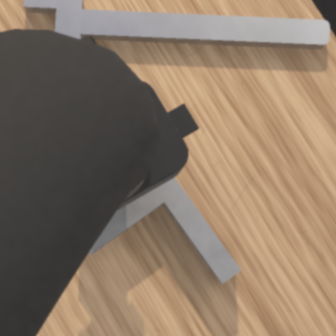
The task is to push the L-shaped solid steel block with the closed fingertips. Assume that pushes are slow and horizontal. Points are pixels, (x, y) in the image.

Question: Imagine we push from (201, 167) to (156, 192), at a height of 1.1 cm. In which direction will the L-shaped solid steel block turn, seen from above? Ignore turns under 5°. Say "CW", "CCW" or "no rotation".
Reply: CCW
